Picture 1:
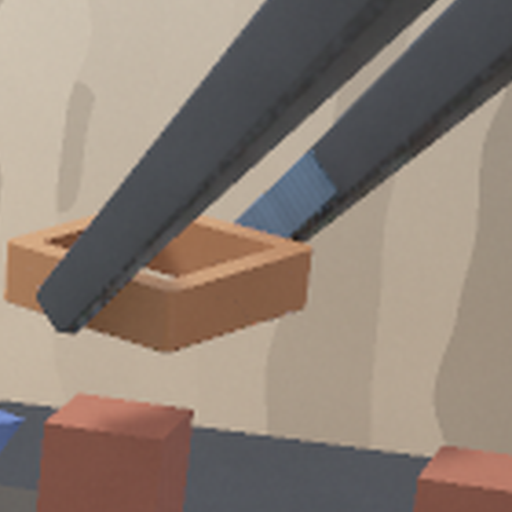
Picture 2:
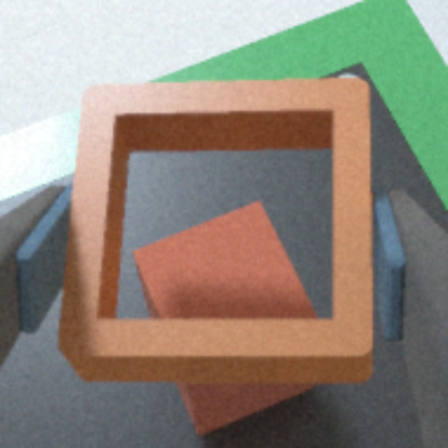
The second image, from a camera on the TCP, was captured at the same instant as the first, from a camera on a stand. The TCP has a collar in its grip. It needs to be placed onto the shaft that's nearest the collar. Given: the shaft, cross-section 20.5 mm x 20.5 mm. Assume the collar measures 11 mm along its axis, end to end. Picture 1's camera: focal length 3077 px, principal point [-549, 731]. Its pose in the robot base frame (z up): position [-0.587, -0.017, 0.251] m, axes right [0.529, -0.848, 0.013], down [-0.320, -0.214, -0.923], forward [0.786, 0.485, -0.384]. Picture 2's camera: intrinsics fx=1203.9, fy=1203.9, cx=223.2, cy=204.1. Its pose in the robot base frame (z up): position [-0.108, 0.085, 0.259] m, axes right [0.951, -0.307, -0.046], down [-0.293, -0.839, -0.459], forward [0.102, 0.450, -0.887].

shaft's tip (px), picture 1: [119, 415]
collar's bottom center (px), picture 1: [153, 304]
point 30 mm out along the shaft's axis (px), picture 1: [137, 244]
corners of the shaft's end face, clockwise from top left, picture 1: [44, 422], [78, 392], [194, 409], [162, 440]
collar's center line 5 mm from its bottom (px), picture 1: [156, 275]
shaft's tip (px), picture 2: [223, 283]
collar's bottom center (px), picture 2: [227, 245]
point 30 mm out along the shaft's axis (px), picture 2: [211, 185]
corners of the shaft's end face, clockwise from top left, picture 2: [132, 251], [259, 200], [317, 317], [184, 372]
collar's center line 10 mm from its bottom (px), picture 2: [218, 213]
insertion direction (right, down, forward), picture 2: [0.05, 0.46, 0.89]
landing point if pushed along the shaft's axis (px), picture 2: [233, 306]
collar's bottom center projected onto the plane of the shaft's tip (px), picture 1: [142, 419]

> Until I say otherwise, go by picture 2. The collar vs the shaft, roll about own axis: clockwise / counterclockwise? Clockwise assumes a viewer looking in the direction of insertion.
clockwise

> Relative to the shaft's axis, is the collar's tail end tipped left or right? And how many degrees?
left, 4°

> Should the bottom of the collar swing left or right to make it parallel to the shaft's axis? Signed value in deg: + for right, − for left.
-4

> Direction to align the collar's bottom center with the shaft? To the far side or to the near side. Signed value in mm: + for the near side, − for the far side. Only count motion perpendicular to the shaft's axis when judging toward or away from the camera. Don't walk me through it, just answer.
-3.7

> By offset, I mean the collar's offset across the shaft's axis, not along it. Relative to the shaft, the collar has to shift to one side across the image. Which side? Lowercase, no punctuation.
left

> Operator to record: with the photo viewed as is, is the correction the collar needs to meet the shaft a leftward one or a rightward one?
Leftward
